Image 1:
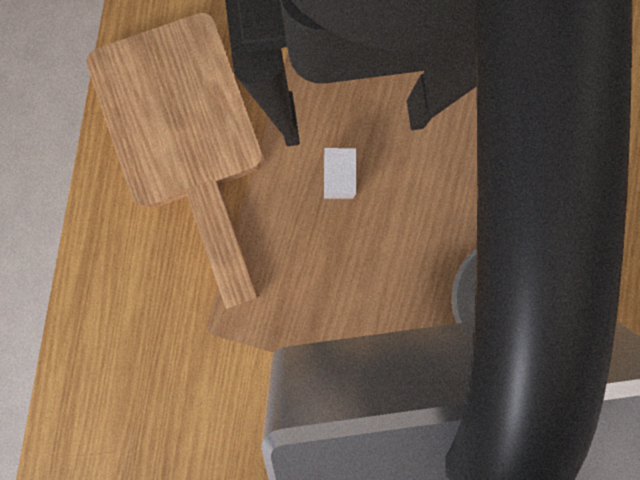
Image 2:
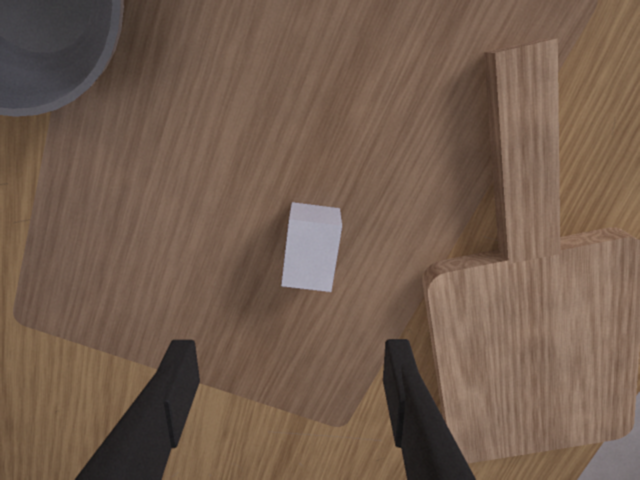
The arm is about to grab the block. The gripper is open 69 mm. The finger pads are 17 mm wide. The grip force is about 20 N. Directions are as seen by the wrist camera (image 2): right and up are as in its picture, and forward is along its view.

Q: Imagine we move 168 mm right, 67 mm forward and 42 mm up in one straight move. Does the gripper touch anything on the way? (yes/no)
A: yes

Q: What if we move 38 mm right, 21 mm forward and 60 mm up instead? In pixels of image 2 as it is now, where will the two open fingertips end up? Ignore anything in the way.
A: [302, 205] and [467, 204]

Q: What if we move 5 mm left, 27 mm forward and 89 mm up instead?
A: [202, 136] and [362, 136]

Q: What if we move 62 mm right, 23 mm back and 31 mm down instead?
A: [372, 475] and [586, 475]

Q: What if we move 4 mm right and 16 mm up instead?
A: [209, 317] and [394, 317]
